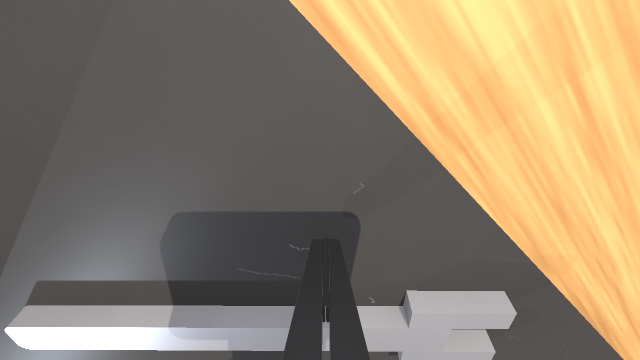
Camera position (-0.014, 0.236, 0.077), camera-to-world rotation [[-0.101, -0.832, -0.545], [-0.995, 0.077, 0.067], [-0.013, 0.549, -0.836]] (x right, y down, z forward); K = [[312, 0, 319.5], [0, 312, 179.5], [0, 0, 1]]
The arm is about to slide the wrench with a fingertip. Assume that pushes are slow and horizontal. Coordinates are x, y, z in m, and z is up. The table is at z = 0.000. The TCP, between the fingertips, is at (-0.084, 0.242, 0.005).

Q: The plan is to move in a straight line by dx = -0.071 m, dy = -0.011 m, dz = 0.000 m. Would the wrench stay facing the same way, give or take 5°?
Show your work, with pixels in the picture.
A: The push goes from (325, 244) to (364, 358).
In the picture, it goes mostly down.
The center of mass is at (277, 328).
The push's line passes right of the center of mass.
Pushing down, right of the center of mass, turns it clockwise.
Answer: No.
